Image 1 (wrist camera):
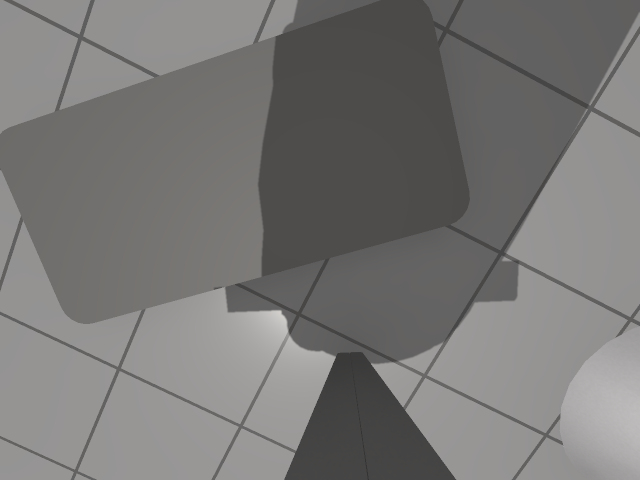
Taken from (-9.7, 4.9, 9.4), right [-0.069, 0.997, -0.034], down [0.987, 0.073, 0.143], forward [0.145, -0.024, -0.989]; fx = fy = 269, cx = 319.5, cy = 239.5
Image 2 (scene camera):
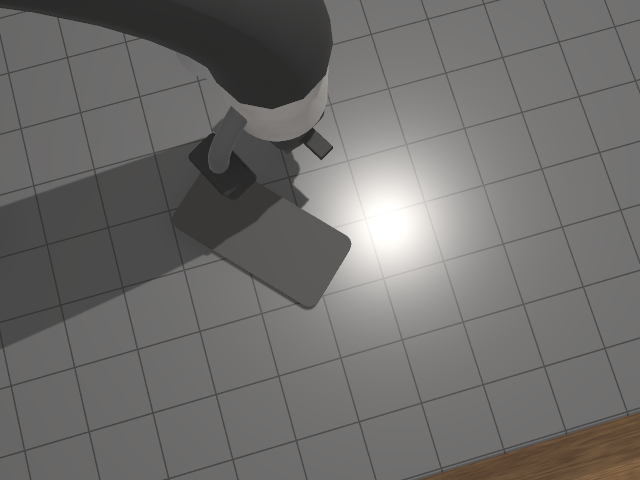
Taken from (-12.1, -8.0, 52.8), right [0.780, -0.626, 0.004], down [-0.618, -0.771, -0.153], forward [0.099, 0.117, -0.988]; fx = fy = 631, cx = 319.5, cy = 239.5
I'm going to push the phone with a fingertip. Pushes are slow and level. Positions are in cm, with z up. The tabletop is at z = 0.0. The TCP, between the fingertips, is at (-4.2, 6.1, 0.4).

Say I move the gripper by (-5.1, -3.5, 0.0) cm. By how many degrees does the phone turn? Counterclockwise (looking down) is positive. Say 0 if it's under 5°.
0

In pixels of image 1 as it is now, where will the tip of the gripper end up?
(258, 209)

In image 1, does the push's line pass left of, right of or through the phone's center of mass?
Through it

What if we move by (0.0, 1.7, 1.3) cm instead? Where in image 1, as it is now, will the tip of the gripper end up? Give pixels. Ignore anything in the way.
(408, 386)
